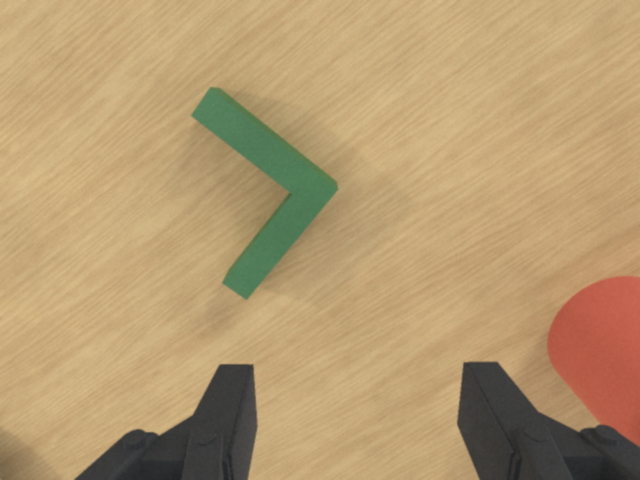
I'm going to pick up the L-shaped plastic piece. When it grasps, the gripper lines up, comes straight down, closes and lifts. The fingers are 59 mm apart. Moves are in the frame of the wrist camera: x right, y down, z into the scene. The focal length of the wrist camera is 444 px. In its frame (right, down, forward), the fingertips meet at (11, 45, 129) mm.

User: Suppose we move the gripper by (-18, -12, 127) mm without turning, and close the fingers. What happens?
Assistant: A finger hits the L-shaped plastic piece on the way in.

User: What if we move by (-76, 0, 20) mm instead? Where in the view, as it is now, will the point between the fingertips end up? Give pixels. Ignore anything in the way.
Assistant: (124, 373)

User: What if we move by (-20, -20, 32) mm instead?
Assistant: (293, 309)

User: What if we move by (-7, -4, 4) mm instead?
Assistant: (334, 378)

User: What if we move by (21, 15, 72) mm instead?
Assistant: (389, 372)

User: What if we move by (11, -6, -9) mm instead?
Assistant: (402, 385)

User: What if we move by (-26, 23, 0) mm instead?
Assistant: (268, 474)

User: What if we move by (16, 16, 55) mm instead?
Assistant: (385, 387)
